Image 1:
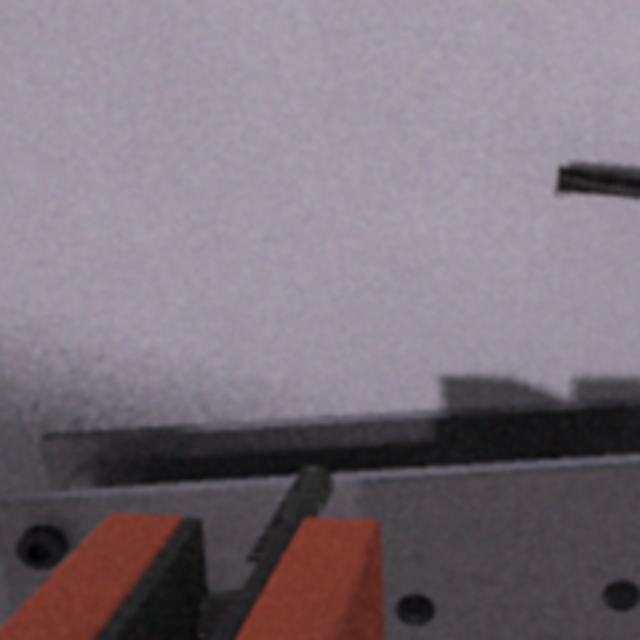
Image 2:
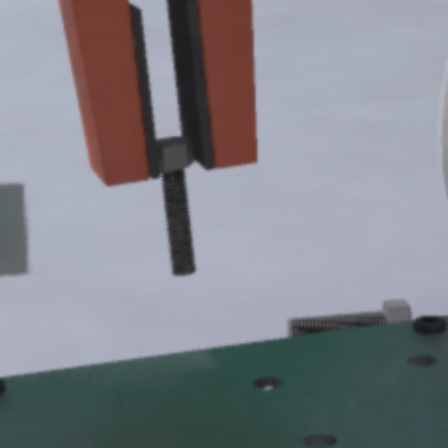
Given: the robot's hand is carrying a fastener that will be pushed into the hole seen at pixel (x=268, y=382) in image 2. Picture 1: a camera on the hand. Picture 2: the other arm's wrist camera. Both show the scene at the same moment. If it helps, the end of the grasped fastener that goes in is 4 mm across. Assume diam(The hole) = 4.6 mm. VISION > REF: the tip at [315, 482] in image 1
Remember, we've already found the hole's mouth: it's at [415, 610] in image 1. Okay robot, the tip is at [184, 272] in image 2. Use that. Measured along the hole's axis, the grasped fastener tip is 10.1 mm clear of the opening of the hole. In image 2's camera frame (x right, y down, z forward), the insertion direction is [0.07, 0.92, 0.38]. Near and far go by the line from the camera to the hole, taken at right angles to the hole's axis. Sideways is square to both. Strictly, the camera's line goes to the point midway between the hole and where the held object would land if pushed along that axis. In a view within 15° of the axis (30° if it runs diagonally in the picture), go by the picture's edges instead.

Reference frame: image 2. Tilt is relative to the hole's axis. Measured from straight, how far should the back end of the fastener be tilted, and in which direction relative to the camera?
3°, toward the camera
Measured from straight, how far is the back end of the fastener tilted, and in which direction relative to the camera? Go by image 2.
3°, away from the camera
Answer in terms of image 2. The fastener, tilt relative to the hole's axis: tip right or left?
right
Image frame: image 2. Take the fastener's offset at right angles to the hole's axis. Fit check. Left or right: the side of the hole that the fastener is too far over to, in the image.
Left
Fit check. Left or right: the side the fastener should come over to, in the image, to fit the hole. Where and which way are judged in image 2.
Right
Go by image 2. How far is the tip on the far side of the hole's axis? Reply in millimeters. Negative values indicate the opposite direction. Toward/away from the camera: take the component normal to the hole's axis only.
22.6
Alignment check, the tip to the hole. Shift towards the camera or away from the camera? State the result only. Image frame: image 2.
towards
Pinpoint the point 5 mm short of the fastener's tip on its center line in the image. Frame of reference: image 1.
[298, 512]
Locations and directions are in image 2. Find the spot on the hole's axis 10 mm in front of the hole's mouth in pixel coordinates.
[266, 318]
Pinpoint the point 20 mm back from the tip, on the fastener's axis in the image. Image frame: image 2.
[169, 146]
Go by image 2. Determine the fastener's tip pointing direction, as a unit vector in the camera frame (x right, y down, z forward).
[0.13, 0.94, 0.32]
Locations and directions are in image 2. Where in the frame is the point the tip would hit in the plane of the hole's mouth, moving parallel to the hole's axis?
[186, 333]
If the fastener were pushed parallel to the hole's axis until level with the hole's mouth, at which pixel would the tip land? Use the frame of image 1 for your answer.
[341, 425]
